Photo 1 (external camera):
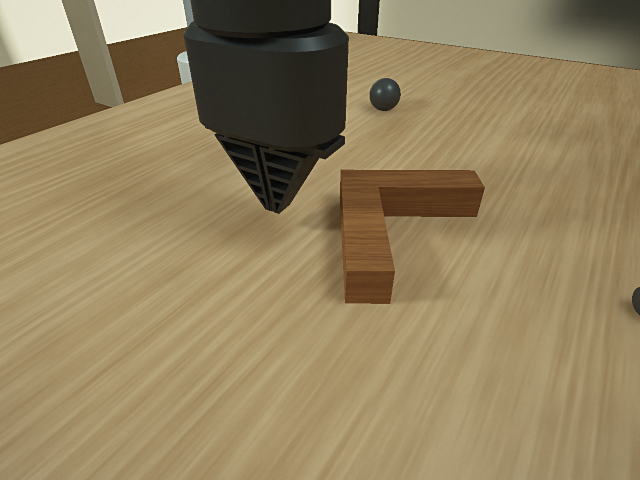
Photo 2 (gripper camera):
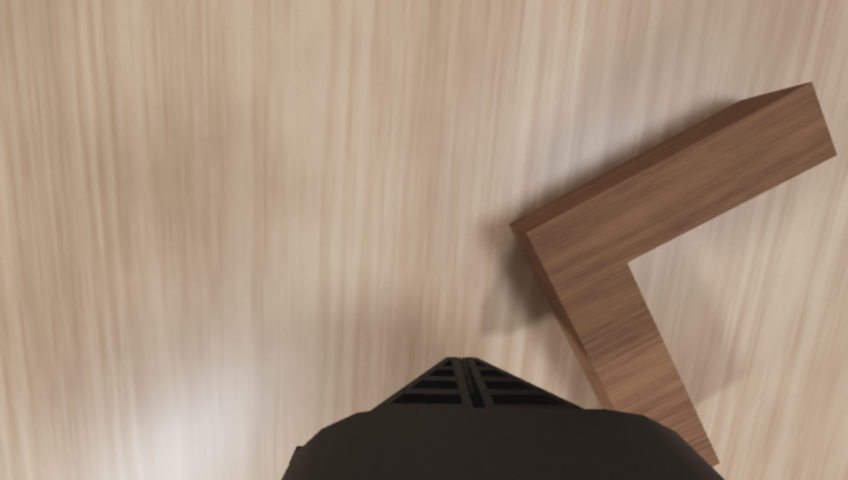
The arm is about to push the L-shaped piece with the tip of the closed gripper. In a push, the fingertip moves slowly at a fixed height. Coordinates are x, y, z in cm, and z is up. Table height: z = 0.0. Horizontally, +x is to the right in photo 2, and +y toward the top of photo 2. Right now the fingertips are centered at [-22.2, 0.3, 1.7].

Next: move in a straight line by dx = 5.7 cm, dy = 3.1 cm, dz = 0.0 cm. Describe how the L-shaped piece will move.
It slides along with almost no turn.

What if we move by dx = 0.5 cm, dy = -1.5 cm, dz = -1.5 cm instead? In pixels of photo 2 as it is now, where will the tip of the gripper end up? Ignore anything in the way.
[468, 386]

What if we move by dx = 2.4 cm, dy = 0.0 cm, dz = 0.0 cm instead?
[521, 373]
